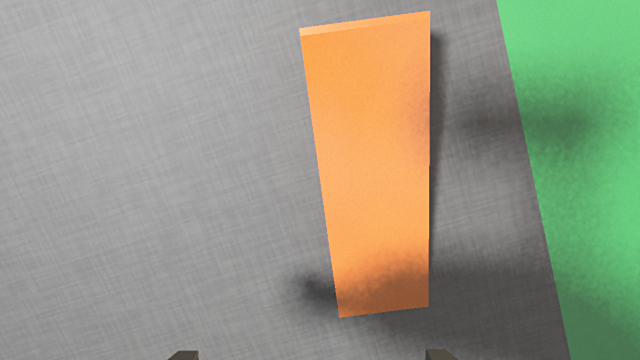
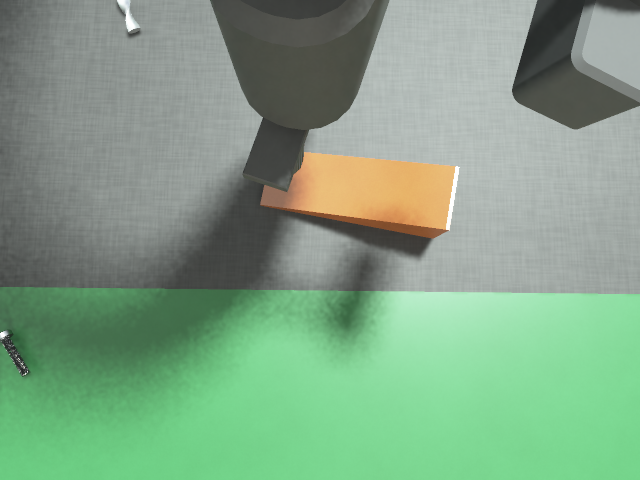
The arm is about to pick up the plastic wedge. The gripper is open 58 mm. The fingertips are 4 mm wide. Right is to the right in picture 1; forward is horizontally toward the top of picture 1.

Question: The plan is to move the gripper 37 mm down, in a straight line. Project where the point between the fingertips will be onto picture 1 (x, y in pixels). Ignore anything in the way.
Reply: [312, 287]

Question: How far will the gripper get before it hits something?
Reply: All the way
